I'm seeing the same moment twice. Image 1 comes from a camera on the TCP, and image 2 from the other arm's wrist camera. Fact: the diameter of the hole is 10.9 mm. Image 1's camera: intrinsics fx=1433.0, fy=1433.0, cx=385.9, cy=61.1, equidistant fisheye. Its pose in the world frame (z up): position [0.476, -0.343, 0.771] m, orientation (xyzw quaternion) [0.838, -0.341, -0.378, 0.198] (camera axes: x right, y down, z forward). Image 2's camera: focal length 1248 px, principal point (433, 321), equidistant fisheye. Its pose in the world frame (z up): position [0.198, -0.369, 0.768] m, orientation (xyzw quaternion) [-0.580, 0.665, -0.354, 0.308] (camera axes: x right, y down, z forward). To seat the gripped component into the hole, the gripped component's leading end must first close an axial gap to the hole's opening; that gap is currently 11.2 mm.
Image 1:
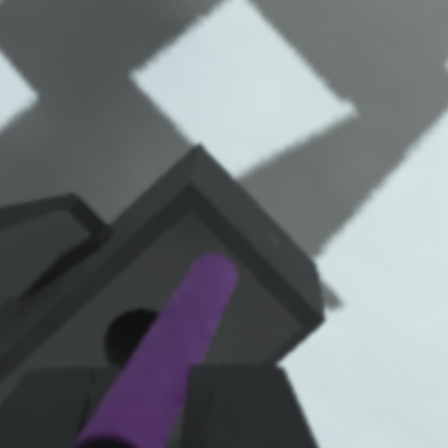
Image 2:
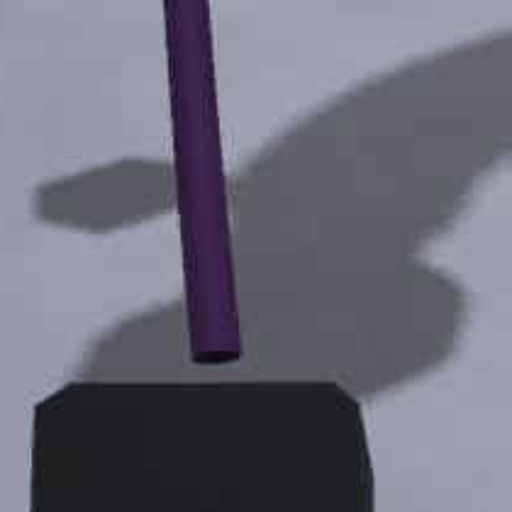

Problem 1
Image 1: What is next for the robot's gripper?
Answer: Tilt the gripped component's back end 5° to the right and 6° further from the camera, pivoting on its leading end. Shift the gripped component 0.008 m to the left and 0.015 m further from the camera. Then guide it straight in.
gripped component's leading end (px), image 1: (213, 276)
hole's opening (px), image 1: (142, 346)
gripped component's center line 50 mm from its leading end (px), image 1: (166, 362)
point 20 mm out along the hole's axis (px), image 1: (131, 398)
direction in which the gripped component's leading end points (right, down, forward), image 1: [-0.03, -0.01, 1.00]
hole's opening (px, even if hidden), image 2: (218, 428)
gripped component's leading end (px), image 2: (217, 357)
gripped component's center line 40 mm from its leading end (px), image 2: (190, 56)
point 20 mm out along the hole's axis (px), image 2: (223, 240)
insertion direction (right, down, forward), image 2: [0.02, 0.97, -0.25]
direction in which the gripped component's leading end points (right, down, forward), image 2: [0.15, 0.95, -0.28]
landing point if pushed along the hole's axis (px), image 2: (215, 453)
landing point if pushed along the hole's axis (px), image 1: (215, 253)
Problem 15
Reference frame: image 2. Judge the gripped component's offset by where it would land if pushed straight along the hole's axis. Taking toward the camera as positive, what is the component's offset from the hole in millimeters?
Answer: -17 mm
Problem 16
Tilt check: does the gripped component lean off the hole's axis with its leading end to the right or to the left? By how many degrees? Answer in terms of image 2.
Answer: right, 7°
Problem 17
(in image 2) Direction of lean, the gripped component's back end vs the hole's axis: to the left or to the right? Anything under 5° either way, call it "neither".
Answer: left
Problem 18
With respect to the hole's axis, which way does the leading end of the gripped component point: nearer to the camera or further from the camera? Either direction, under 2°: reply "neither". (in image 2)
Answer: nearer
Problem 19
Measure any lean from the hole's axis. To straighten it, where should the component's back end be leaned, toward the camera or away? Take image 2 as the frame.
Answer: It should be leaned toward the camera.
